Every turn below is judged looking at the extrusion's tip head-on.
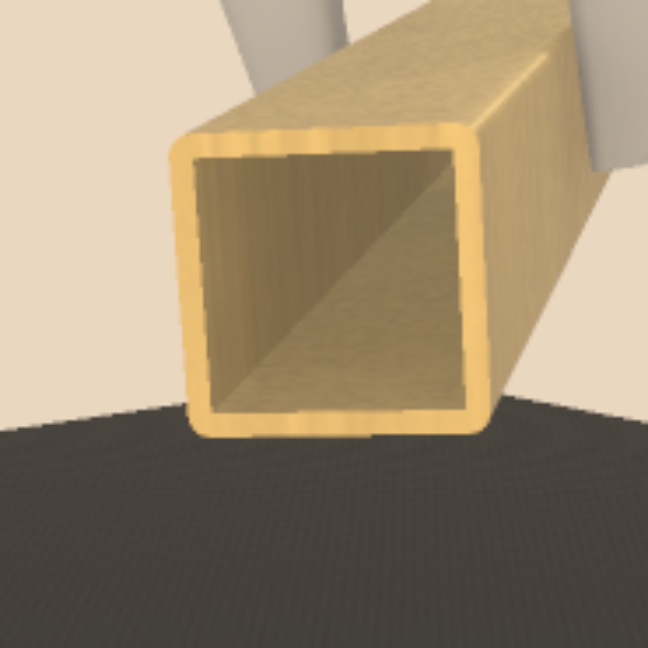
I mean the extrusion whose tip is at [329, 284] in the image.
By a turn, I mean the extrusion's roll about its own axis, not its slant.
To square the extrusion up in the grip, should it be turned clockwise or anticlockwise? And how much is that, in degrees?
Anticlockwise, 6 degrees
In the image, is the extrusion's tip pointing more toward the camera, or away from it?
Toward
